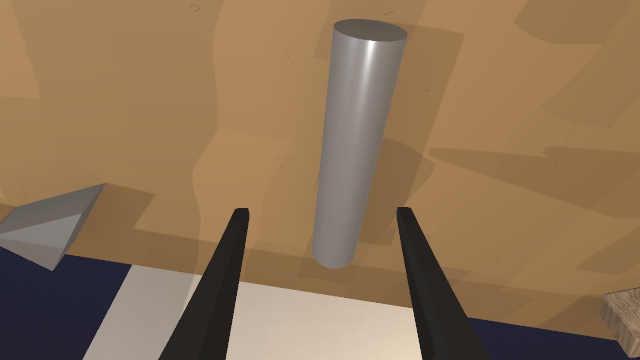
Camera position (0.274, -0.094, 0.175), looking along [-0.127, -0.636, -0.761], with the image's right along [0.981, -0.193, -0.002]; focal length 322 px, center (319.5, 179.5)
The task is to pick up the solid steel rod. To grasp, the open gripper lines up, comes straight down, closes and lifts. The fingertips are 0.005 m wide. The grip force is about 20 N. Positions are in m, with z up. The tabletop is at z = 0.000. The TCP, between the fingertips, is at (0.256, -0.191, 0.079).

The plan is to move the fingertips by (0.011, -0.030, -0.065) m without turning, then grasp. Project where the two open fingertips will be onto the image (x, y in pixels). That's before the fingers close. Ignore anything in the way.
(298, 166) and (397, 166)

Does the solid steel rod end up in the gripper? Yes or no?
Yes

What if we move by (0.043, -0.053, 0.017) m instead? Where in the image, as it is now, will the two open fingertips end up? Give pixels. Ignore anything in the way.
(367, 300) and (500, 299)

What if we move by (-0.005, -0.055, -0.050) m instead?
(282, 214) and (379, 213)

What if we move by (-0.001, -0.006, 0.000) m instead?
(251, 221) and (395, 220)

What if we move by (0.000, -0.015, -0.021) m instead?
(265, 201) and (390, 200)

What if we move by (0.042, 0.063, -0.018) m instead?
(316, 23) and (509, 20)

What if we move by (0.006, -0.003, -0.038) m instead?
(274, 161) and (395, 160)

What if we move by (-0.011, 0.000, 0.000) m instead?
(225, 214) and (371, 213)
